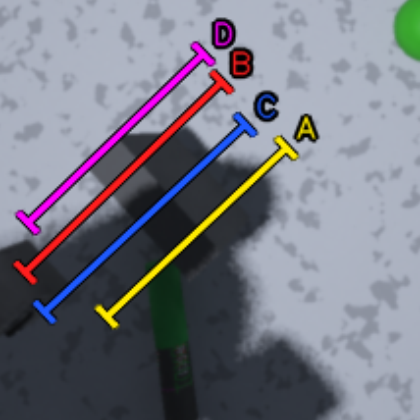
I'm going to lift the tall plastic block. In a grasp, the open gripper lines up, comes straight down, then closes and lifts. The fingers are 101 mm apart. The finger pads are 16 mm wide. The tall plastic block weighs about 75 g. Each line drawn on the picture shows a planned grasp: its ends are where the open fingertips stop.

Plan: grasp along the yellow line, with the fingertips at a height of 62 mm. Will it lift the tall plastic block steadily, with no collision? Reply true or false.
true
